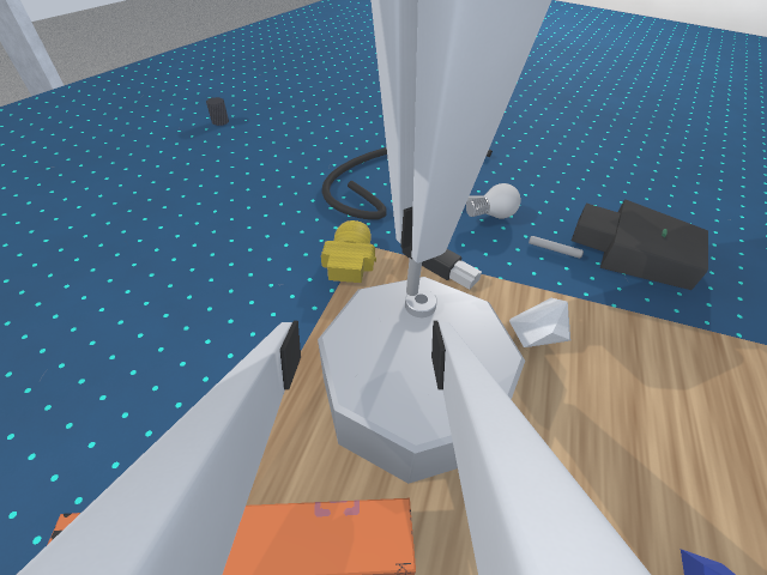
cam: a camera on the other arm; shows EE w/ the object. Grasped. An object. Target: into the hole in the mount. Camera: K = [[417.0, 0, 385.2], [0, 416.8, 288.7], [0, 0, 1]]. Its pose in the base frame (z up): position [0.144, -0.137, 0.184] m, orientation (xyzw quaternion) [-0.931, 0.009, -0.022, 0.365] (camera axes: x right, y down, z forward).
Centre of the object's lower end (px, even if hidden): [412, 292]
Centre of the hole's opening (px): [421, 299]
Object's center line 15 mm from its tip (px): [414, 269]
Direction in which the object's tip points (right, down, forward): [-0.03, 0.68, 0.73]
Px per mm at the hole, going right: 2.2
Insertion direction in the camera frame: [-0.03, 0.68, 0.73]
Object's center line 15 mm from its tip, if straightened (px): [414, 269]
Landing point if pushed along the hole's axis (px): [411, 296]
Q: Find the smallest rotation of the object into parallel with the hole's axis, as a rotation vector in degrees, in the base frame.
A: [0, 0, 0]
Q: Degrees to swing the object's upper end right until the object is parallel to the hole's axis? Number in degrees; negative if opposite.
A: 0
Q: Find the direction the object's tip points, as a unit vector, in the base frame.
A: [0.00, 0.00, -1.00]
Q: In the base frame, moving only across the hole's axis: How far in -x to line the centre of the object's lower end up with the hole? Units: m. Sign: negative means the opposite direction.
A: -0.0044
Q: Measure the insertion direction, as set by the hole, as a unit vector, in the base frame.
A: [0.00, 0.00, -1.00]
